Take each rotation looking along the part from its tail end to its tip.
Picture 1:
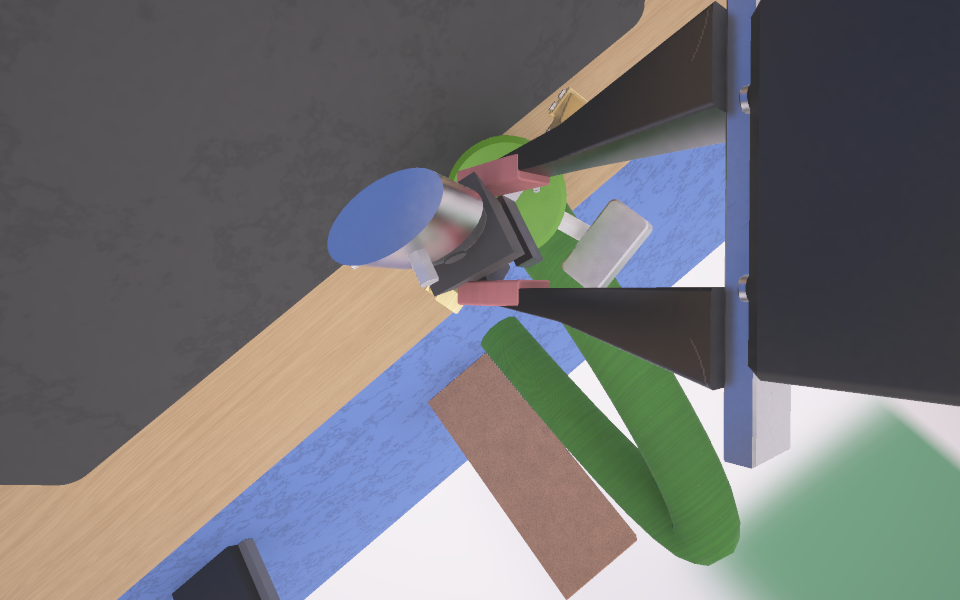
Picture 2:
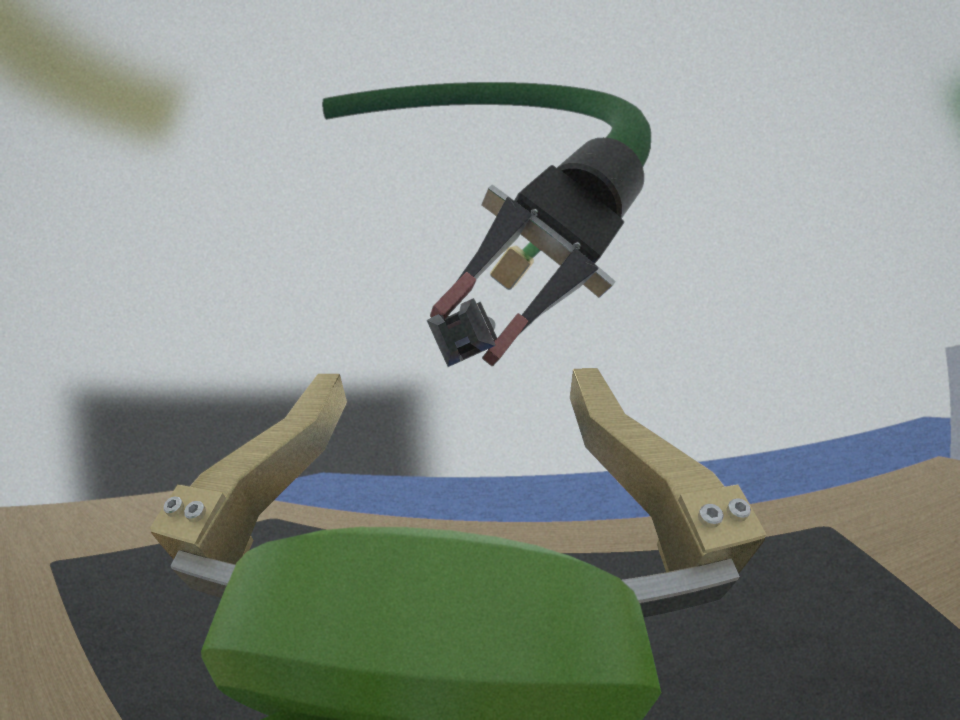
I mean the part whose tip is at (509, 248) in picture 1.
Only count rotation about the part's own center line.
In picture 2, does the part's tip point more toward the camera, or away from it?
toward
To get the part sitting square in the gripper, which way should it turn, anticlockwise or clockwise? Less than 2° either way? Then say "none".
clockwise
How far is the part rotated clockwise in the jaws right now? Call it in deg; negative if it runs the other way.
-27
